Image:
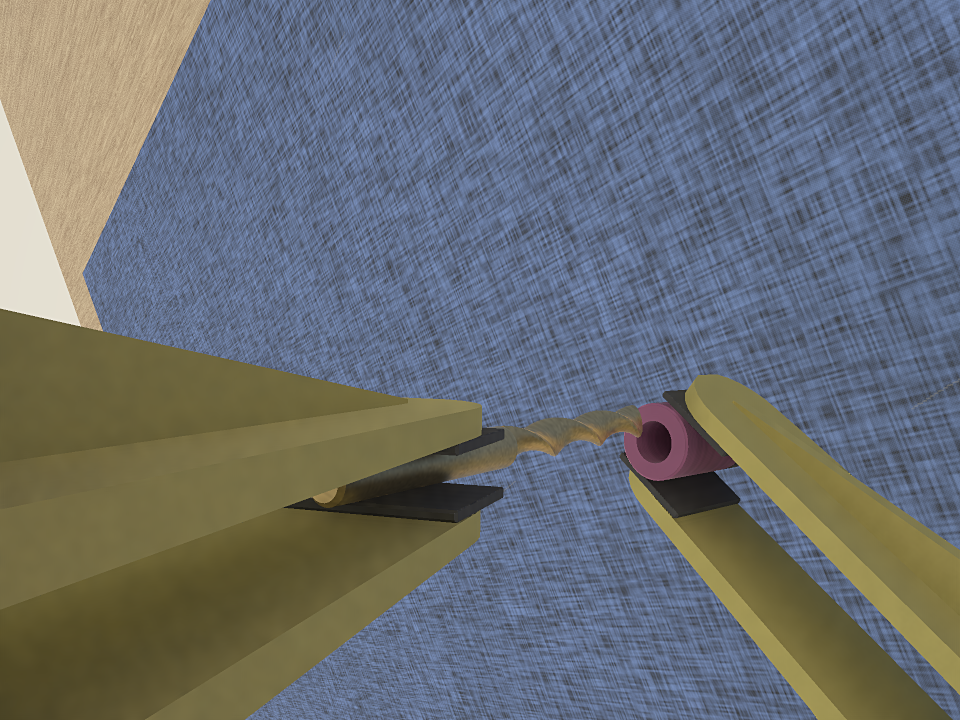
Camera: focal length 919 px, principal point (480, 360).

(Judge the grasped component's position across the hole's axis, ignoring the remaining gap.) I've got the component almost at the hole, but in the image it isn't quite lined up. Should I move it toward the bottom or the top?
bottom
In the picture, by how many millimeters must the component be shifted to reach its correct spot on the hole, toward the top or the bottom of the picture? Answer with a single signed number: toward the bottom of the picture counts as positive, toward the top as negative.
+4.2 mm
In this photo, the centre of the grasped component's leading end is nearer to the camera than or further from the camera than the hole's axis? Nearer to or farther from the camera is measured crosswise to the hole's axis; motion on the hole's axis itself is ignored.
nearer
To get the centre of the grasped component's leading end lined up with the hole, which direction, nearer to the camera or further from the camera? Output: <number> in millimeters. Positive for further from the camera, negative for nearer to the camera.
+2.4
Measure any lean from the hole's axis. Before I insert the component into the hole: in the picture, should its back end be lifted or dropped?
Lifted
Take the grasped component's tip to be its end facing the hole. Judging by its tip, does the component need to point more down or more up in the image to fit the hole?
down
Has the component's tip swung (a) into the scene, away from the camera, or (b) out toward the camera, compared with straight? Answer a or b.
a
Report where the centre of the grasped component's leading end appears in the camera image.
(635, 421)
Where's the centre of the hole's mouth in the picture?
(653, 442)
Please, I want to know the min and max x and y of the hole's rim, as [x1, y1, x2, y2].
[636, 420, 671, 463]
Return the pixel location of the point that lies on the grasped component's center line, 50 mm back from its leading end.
(476, 451)
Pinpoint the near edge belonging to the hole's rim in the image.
(671, 440)
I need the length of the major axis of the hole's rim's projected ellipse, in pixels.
43 px
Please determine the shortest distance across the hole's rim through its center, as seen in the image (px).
35 px
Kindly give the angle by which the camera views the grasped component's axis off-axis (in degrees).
26°
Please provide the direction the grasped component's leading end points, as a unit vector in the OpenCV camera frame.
[0.57, -0.03, 0.82]
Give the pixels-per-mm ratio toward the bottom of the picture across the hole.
5.4
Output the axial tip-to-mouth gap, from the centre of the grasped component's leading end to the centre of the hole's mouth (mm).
8.1 mm
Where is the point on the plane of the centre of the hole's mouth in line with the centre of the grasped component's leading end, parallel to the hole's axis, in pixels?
(661, 418)
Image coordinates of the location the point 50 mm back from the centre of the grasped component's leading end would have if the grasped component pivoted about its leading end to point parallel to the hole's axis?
(424, 442)
